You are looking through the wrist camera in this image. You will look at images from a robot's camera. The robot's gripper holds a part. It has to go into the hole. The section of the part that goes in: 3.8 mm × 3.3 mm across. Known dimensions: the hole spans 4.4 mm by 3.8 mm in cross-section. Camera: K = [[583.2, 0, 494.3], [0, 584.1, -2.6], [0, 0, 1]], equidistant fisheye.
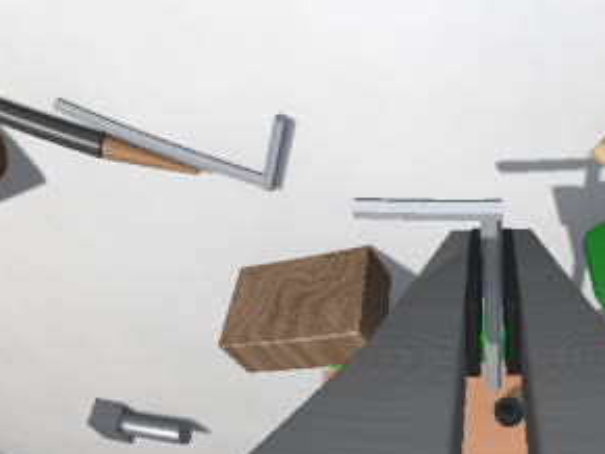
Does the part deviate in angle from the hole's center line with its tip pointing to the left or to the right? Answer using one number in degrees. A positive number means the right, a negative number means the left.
-6

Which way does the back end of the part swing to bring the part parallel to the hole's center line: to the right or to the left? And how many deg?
6° left
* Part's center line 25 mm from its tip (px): (493, 338)
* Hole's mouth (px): (507, 408)
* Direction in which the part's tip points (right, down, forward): [0.01, 0.90, 0.43]
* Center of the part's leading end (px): (493, 386)
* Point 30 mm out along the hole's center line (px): (494, 357)

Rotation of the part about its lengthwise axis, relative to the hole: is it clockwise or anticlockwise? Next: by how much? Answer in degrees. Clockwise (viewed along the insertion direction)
Hard to tell from this view: probably between 29° clockwise and 10° anticlockwise. I'd look again from closer, or from another side.
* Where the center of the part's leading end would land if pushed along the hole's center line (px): (498, 401)

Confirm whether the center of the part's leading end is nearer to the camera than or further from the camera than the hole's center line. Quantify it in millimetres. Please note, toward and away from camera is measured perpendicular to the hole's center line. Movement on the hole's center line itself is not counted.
2.9 mm further

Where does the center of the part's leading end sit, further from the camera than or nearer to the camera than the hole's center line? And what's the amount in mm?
2.9 mm further
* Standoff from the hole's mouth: 9.9 mm
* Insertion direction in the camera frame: [0.11, 0.90, 0.43]
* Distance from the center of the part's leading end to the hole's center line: 3.5 mm
